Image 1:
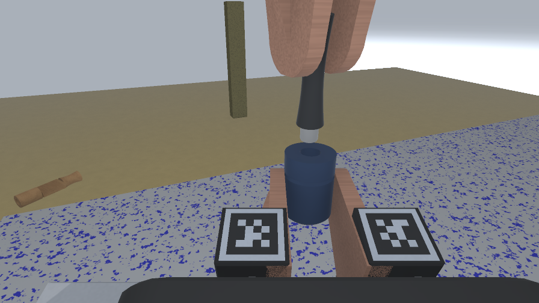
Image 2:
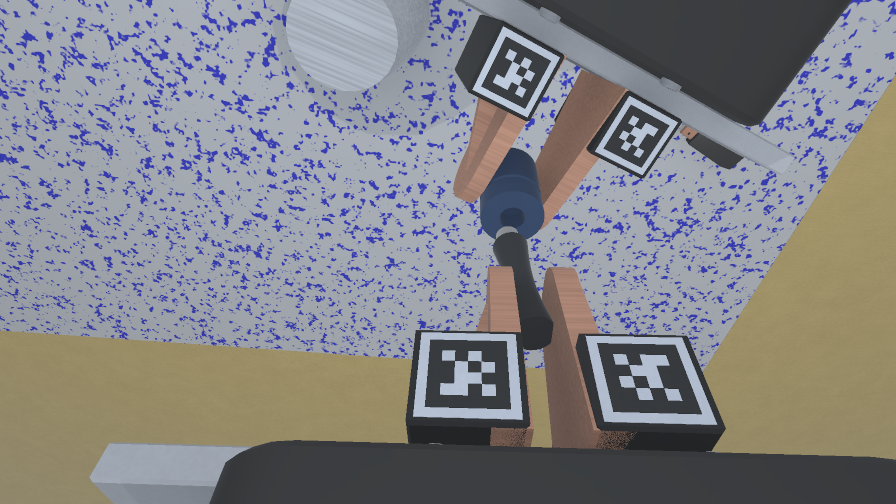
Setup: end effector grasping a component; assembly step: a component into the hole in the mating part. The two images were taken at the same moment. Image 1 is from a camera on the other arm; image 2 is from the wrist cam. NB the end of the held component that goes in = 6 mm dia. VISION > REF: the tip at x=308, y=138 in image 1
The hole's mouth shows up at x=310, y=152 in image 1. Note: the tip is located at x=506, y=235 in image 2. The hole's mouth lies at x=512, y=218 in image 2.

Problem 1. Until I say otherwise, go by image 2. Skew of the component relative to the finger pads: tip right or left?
Left
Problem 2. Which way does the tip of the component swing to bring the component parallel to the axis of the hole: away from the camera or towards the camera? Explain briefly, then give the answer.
If it were straight, the component would be seen about 39° from end-on
It's seen about 32° from end-on
Its rear end leans 39 - 32 = 7° towards the camera, so its tip points away from the camera
So: Towards
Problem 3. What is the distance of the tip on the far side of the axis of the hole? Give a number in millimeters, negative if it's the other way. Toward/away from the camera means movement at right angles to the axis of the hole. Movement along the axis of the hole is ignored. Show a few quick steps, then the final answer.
Image 2: tip at x=506, y=235, hole at x=512, y=218
Image 1: tip at x=308, y=138, hole at x=310, y=152
Let g be the gap along the axis, d the offset away from image 2's camera, and s the offset to the right in image 2
s ≈ -1.8 mm
In image 2 it looks 4.5 mm out along the axis: 0.6 g + 0.8 d + 0.01 s = 4.5
In image 1 it looks 4.5 mm out along the axis: 0.91 g + 0.3 d - 0.28 s = 4.5
Solving: g = 3.4 mm, d = 3.1 mm
So: 3.1
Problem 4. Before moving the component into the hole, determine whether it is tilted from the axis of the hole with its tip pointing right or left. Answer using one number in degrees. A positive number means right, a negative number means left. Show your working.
Tip at x=506, y=235
30 mm back along its center line: x=526, y=306
If it were straight, that would be at x=513, y=320
The difference has a component of 14.0 px right
At about 4.63 px/mm, that's 14.0 / 4.63 = 3.0 mm
Its rear end leans asin(3.0 / 30) = 6° that way, so its tip points left
So: -6
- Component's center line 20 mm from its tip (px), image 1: x=312, y=81
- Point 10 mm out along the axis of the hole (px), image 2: x=514, y=241
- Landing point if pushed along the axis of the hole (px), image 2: x=506, y=227
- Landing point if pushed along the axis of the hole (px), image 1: x=308, y=147
